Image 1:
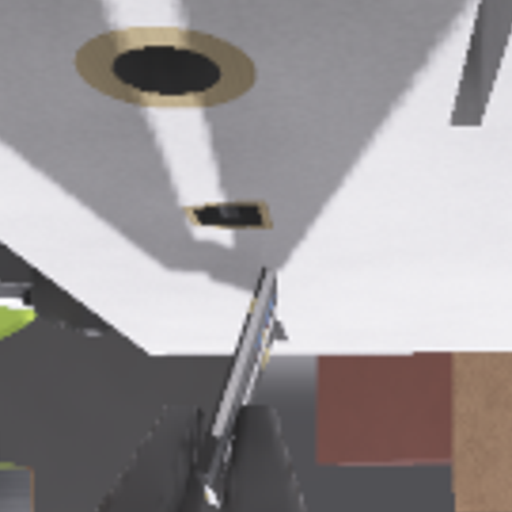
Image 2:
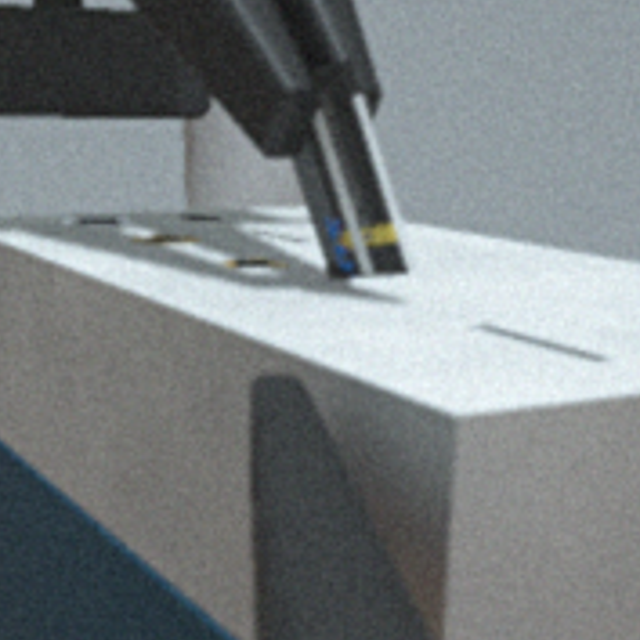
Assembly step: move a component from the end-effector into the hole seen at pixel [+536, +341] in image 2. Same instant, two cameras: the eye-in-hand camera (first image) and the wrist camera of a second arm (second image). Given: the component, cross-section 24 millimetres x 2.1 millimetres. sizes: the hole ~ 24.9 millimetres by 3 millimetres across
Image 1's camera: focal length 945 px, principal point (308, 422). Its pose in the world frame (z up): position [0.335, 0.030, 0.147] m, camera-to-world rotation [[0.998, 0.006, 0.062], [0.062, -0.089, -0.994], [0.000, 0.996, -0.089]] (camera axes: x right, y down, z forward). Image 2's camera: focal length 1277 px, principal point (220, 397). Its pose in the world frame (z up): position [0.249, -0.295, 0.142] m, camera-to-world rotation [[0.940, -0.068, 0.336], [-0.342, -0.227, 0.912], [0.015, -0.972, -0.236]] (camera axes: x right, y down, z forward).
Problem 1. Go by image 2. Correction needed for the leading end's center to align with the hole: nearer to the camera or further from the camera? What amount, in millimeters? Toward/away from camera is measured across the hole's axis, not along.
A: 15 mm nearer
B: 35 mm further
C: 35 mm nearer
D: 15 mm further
C

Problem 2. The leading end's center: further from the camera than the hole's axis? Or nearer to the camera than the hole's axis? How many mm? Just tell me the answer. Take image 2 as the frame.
35 mm further

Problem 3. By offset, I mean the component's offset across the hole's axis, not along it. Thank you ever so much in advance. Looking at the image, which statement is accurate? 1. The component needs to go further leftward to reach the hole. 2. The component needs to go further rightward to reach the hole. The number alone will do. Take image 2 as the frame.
2

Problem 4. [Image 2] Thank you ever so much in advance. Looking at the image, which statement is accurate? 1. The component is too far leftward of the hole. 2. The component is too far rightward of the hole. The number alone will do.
1

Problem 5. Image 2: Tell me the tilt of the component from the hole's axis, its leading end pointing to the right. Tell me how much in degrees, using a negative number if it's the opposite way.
19.8

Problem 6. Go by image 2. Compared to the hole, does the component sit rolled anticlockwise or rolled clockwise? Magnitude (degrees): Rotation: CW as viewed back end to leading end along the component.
2.7 degrees clockwise

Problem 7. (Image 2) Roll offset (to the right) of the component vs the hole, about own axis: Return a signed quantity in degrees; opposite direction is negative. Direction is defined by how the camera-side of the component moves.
-2.7
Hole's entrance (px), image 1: (278, 332)
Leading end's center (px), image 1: (271, 299)
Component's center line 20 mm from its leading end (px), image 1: (232, 415)
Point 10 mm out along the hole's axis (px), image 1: (278, 381)
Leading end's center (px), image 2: (371, 276)
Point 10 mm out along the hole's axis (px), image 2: (542, 262)
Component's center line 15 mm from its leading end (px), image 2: (341, 183)
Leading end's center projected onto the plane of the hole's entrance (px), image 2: (370, 292)
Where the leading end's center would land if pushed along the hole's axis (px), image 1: (271, 283)

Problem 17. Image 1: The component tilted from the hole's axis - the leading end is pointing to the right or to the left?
Right

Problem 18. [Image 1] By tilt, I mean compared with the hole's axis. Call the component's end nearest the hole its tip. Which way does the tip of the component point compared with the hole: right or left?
Right
